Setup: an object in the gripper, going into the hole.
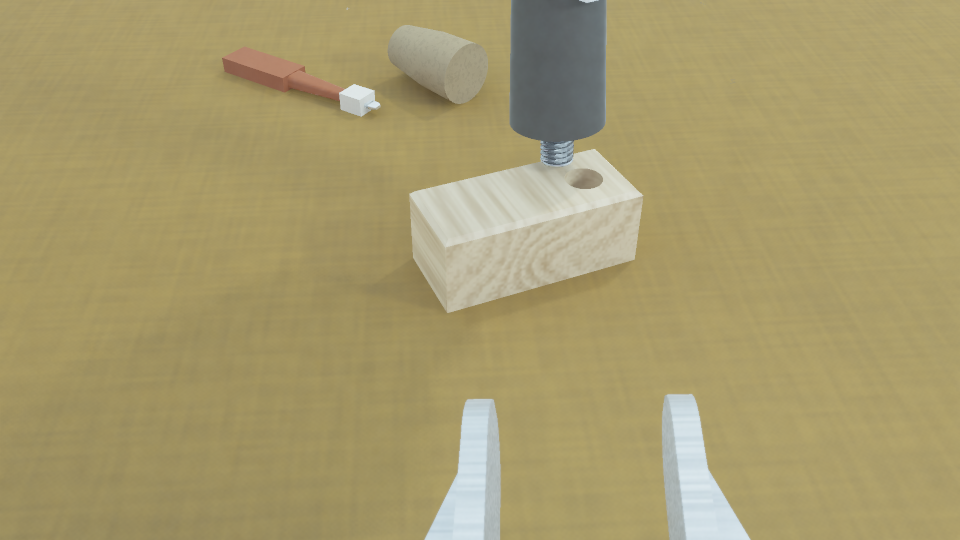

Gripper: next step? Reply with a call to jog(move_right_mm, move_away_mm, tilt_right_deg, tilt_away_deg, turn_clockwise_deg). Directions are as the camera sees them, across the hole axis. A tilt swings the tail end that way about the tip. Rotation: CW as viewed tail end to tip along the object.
jog(8.2, -5.5, 3, -4, 0)

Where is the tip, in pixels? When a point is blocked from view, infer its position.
[556, 160]

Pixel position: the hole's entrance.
[583, 178]

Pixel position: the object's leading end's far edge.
[557, 152]

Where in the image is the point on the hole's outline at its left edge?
[564, 177]

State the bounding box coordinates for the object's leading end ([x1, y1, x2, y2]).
[540, 152, 573, 167]

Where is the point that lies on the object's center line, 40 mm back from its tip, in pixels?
[558, 26]

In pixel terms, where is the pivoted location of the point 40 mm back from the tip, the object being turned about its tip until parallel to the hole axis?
[565, 31]

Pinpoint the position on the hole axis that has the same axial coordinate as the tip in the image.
[584, 172]

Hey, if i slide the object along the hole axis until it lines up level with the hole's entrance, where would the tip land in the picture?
[556, 166]

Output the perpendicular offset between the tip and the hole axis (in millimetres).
9.9 mm
